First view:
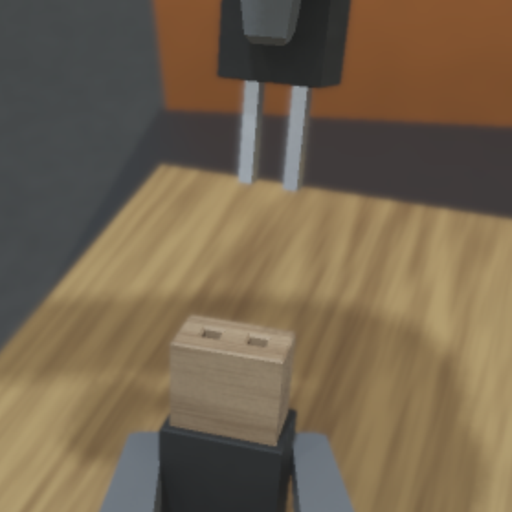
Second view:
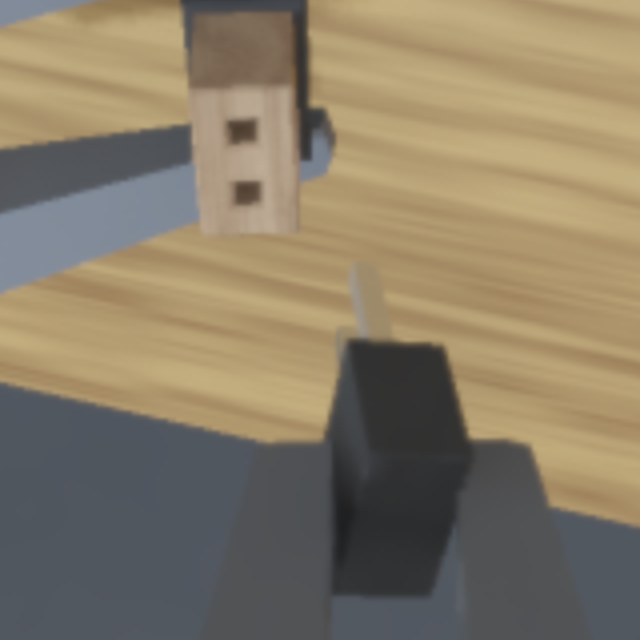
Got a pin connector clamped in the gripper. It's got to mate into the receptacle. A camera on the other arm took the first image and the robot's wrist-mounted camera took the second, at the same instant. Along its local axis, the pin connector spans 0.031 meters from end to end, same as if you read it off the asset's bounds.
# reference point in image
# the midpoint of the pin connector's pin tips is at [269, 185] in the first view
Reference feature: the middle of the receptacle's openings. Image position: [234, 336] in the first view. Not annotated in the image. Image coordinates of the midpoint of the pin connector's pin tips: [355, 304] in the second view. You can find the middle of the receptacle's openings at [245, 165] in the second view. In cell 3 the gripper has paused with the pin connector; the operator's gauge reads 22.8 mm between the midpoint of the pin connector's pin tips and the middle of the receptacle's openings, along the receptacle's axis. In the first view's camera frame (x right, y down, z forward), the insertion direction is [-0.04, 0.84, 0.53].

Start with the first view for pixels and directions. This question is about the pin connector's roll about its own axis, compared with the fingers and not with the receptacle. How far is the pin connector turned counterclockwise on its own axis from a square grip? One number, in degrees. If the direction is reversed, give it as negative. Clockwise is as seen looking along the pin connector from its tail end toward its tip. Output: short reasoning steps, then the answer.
Across its tip, its midline runs from [241, 180] to [299, 190]
Square in the fingers, that would run from [239, 181] to [301, 189]
So it's rolled about 12° clockwise
Final answer: -12

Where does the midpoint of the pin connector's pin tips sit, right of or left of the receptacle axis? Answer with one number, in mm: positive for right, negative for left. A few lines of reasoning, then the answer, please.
Tip at [269, 185], receptacle at [234, 336]
Gap along the axis ≈ 22.8 mm
Pushed straight in, it lands at [260, 310]
Its miss has a component of 24.6 px right
Scale that way ≈ 5.75 px/mm
Offset = 24.6 / 5.75 = 4.3 mm
Final answer: 4.3

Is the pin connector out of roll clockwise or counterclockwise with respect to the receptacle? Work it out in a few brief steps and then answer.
Across its tip, its midline runs from [241, 180] to [299, 190]
Matched to the receptacle, that would run from [239, 181] to [301, 189]
So it's rolled about 12° clockwise
Final answer: Clockwise

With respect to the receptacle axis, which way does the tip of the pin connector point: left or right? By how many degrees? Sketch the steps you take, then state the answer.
Tip at [269, 185]
20 mm back along its center line: [281, 52]
If it were straight, that would be at [279, 53]
The difference has a component of 2.4 px right
At about 6.66 px/mm, that's 2.4 / 6.66 = 0.4 mm
Its tail end leans asin(0.4 / 20) = 1° that way, so its tip points left
Final answer: Left, 1°

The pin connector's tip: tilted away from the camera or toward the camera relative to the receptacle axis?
Toward

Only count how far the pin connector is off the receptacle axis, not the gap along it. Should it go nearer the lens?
Yes

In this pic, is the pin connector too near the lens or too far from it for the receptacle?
Too far

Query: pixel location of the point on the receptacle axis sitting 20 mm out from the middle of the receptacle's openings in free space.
[240, 222]

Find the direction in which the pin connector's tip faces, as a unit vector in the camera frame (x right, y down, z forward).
[-0.06, 0.89, 0.45]

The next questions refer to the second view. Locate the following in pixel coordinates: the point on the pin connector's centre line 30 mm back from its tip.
[400, 521]

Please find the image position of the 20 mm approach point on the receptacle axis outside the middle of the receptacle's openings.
[241, 276]

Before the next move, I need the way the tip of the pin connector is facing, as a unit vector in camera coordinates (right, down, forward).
[-0.14, -0.61, 0.78]

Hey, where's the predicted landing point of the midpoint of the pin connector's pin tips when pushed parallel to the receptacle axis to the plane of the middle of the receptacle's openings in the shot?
[348, 176]

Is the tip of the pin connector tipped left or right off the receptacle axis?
Left

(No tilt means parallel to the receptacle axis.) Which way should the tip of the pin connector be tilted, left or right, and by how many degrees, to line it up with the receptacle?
Right, 5 degrees
